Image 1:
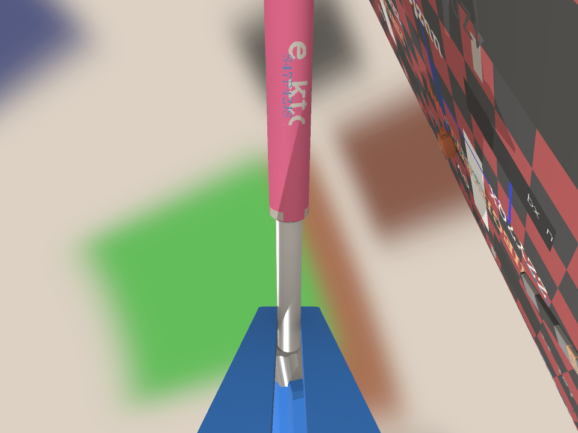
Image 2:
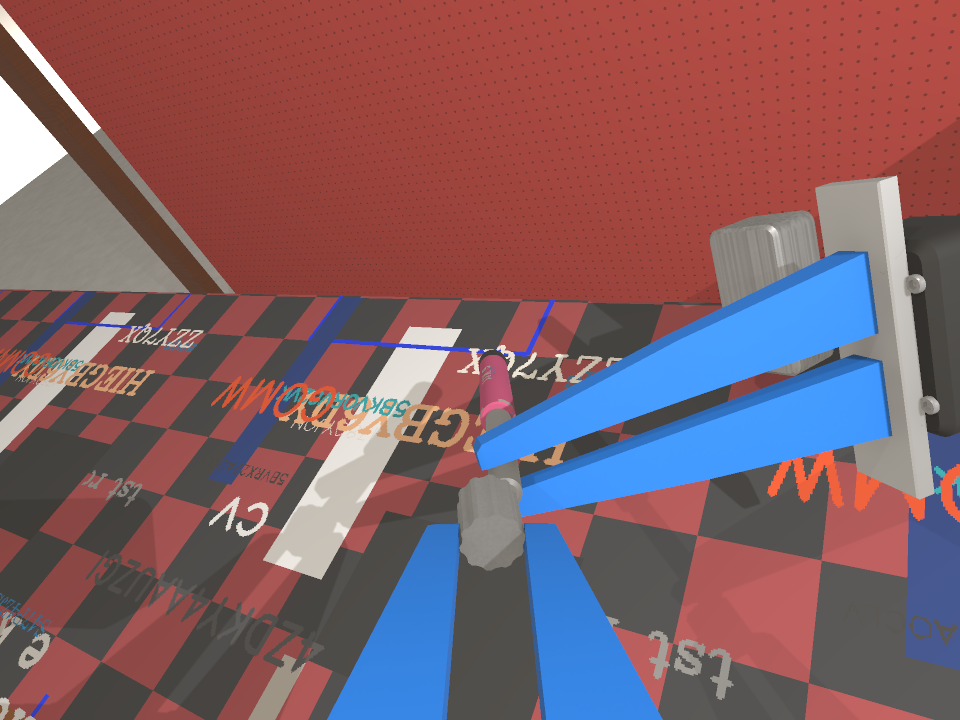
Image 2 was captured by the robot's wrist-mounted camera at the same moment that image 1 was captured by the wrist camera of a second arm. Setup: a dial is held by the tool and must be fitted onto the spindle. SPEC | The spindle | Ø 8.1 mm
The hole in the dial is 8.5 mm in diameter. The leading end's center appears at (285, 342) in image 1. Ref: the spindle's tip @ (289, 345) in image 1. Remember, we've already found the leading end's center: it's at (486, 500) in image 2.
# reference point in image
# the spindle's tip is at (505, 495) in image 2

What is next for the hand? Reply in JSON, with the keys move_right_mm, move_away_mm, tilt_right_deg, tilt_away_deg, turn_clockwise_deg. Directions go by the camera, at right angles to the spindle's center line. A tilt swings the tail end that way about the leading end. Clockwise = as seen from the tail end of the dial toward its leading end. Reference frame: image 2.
{"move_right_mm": 4.6, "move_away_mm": 0.4, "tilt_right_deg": -3, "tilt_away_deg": -6, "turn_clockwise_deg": 0}
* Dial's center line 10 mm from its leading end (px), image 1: (288, 362)
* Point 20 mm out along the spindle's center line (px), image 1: (289, 383)
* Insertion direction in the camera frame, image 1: [0.00, -0.89, -0.46]
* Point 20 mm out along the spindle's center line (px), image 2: (510, 538)
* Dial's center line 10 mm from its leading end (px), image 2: (490, 526)
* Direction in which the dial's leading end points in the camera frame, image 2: [-0.07, -0.35, 0.93]
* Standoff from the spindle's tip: 3.2 mm
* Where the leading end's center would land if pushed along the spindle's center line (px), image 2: (486, 494)
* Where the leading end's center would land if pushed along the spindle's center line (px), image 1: (285, 336)

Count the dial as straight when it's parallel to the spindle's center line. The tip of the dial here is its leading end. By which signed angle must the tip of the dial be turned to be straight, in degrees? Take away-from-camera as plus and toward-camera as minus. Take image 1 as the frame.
-2°

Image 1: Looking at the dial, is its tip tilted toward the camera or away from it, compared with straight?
away
